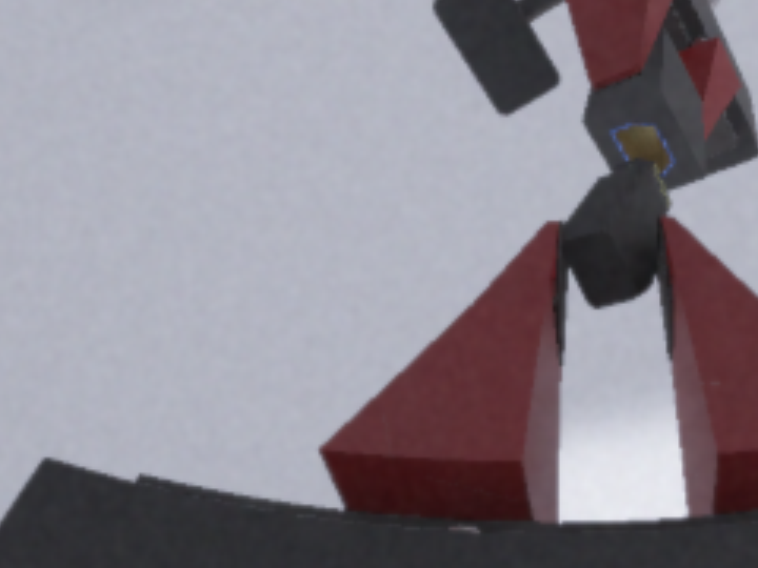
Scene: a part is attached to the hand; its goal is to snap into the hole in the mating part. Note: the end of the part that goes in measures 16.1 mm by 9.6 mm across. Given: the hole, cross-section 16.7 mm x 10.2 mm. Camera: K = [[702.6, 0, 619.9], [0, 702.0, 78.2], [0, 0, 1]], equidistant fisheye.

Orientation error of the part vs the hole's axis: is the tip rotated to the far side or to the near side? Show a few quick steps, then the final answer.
Tip at (645, 188)
30 mm back along its center line: (614, 243)
If it were straight, that would be at (639, 272)
The difference has a component of 22.8 px to the near side
At about 3.55 px/mm, that's 22.8 / 3.55 = 6.4 mm
Its tail end leans asin(6.4 / 30) = 12° that way, so its tip points to the far side
Final answer: Far side
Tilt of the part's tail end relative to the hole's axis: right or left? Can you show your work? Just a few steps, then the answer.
Tip at (645, 188)
30 mm back along its center line: (614, 243)
If it were straight, that would be at (639, 272)
The difference has a component of 26.8 px left
At about 4.85 px/mm, that's 26.8 / 4.85 = 5.5 mm
Its tail end leans asin(5.5 / 30) = 11° that way, so its tip points right
Final answer: Left
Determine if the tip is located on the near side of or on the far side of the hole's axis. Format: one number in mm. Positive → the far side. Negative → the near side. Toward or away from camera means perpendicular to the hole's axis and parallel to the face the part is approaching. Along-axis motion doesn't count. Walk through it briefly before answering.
Tip at (645, 188), hole at (645, 150)
Gap along the axis ≈ 14.1 mm
Pushed straight in, it lands at (648, 155)
Its miss has a component of 4.8 px to the far side
Scale that way ≈ 3.21 px/mm
Offset = 4.8 / 3.21 = 1.5 mm
Final answer: +1.5
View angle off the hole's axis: 33°
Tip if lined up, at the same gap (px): (642, 182)
